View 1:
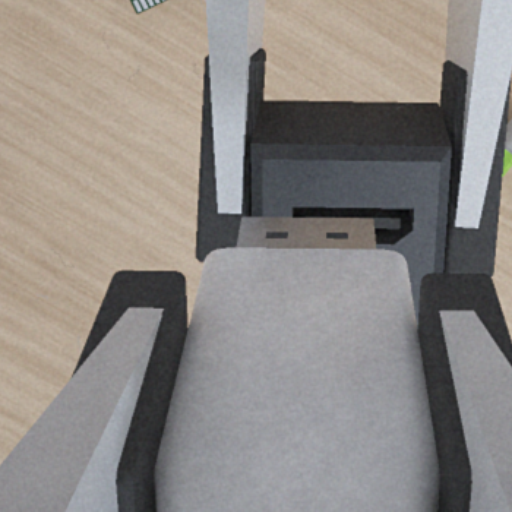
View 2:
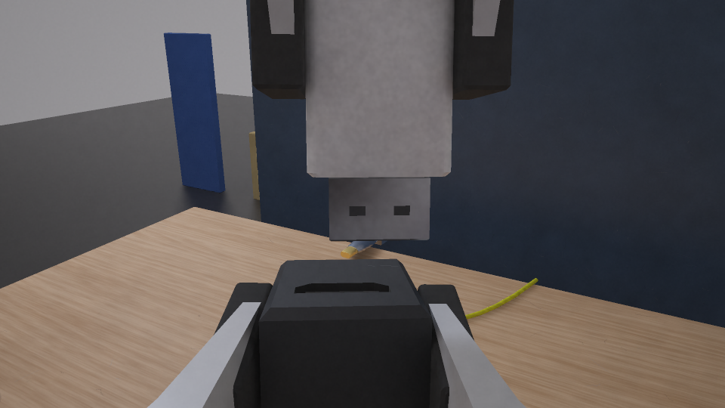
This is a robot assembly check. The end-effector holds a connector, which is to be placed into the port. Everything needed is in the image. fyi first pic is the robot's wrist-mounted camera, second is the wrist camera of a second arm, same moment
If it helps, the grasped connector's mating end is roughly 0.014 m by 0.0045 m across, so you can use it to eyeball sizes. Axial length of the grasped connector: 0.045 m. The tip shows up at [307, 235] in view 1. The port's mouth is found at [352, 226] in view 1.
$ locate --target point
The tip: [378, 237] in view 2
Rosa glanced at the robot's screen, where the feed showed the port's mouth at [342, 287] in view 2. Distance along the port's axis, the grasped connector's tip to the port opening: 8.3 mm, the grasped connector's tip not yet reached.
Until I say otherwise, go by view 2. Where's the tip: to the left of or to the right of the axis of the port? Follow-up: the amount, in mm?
Right, 5.3 mm
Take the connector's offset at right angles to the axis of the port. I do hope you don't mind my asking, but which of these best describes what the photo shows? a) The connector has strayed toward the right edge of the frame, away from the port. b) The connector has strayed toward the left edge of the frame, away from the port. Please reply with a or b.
a
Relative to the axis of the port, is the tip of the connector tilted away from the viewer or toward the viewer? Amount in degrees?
0°
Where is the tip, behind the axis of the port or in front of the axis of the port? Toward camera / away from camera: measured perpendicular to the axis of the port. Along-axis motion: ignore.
In front
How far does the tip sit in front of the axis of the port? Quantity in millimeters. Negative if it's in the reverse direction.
2.7
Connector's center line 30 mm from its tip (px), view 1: [300, 414]
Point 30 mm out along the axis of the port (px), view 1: [359, 381]
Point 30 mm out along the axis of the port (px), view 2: [341, 85]
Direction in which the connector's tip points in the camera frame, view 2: [0.00, 0.99, 0.13]
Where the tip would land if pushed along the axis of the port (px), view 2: [377, 293]
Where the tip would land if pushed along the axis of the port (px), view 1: [309, 202]
